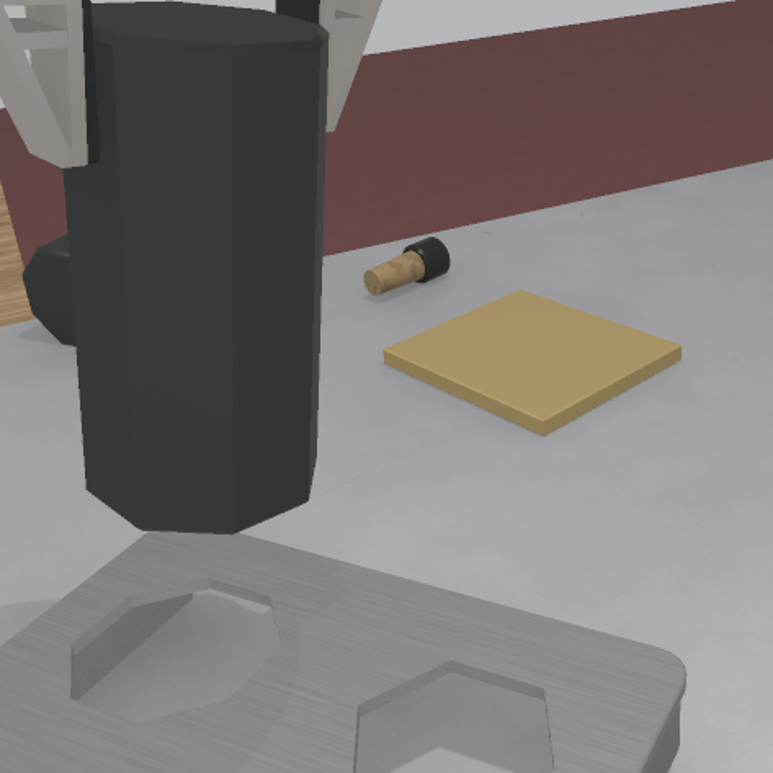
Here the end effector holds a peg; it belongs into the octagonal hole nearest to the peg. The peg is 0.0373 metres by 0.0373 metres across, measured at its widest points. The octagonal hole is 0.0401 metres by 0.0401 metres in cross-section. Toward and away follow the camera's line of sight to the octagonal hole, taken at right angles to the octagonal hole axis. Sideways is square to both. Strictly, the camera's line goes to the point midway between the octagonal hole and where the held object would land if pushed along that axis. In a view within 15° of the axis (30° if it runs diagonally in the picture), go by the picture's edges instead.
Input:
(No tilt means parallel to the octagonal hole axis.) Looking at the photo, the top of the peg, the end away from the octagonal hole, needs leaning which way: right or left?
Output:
left
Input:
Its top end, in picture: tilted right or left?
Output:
right
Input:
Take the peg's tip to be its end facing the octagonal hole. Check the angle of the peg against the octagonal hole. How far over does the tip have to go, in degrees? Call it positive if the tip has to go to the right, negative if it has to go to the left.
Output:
+8.8°
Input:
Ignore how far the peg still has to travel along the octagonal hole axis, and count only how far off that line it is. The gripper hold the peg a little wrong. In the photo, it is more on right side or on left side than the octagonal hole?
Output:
Right side
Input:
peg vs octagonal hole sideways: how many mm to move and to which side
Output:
12 mm, left
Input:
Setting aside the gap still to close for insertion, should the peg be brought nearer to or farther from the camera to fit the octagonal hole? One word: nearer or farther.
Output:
farther
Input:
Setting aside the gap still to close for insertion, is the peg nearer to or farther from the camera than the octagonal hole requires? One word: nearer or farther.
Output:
nearer
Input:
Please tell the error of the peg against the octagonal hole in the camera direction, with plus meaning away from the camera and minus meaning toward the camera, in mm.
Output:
-12 mm
